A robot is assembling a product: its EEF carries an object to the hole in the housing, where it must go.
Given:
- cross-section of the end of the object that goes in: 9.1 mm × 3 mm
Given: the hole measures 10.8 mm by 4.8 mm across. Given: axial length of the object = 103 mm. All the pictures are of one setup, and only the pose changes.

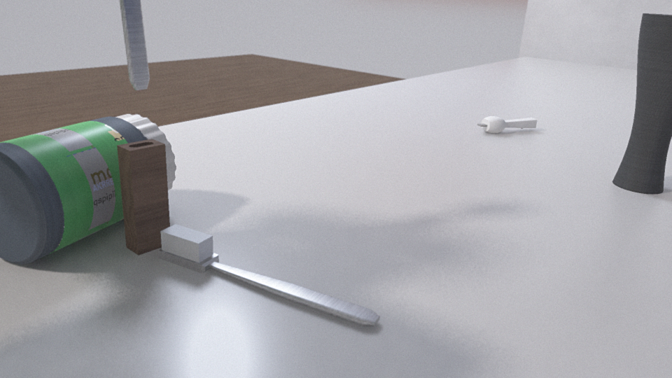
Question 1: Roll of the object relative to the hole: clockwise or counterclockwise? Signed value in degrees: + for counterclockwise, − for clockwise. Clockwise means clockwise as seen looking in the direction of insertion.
9

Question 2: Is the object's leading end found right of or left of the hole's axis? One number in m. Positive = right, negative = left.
0.0014

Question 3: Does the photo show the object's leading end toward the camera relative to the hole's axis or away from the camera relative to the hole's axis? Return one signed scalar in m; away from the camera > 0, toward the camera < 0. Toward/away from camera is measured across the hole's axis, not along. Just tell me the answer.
-0.0014

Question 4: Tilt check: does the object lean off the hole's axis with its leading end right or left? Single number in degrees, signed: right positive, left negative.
3

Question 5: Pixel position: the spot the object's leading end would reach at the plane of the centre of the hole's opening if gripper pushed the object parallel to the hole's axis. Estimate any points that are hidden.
(145, 145)

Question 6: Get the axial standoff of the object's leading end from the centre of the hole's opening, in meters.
0.0238 m

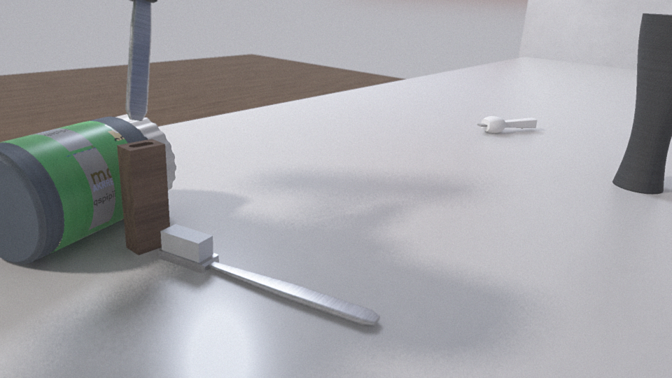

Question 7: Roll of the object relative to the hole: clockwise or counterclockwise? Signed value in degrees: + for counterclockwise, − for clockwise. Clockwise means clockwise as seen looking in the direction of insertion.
-4

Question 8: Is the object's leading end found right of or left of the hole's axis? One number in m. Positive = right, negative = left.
-0.0014

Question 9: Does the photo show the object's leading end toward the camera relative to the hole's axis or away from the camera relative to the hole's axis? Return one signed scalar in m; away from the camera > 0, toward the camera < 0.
-0.0010

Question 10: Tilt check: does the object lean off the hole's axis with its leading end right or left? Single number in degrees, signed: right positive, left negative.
-7

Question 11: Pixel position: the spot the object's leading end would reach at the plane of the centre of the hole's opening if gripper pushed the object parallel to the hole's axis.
(137, 145)

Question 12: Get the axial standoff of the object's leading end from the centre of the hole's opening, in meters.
0.0109 m
